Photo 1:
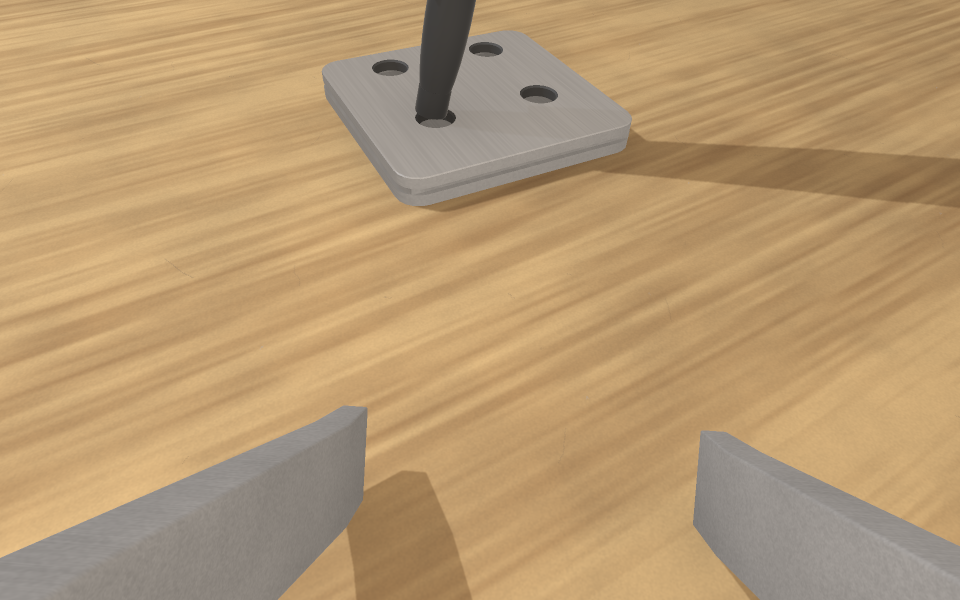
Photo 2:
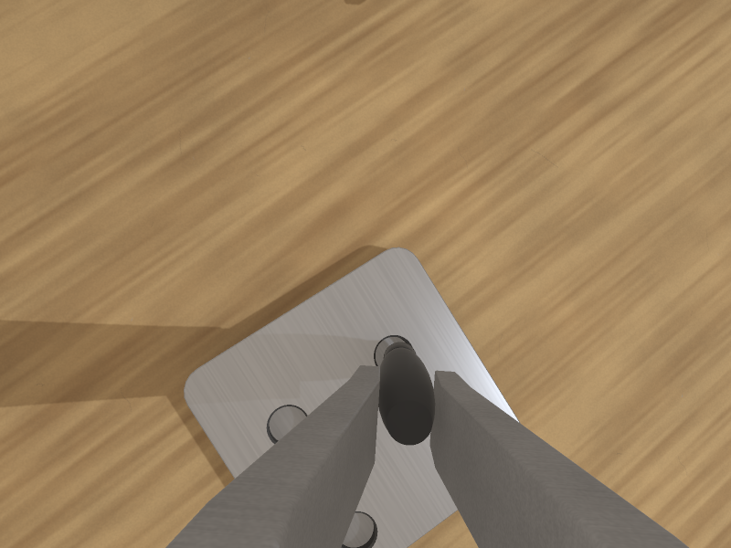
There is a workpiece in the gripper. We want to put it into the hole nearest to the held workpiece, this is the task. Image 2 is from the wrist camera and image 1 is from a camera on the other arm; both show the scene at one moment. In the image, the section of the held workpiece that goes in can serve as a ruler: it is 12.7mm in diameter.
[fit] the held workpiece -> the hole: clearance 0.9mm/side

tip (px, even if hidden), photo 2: [400, 358]
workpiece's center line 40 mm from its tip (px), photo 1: [450, 5]
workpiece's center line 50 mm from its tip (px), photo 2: [405, 397]
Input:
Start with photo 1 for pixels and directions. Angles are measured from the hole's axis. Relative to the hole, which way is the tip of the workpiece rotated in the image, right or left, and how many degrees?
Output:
Left, 11 degrees
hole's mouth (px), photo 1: [435, 117]
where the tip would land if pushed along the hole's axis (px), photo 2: [399, 357]
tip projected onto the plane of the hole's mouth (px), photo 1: [430, 116]
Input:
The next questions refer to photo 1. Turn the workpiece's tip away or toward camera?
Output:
away
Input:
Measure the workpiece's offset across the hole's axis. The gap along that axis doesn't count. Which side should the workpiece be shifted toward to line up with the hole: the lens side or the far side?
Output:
the lens side
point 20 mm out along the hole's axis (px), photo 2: [405, 361]
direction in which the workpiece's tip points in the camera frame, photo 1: [-0.22, 0.76, 0.61]
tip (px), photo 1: [430, 112]
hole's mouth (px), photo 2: [394, 355]
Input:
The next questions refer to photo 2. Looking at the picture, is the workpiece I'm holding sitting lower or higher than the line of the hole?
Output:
lower
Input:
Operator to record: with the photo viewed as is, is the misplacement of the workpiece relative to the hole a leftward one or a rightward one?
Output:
Rightward
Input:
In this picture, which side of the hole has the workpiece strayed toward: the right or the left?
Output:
It has strayed toward the right.
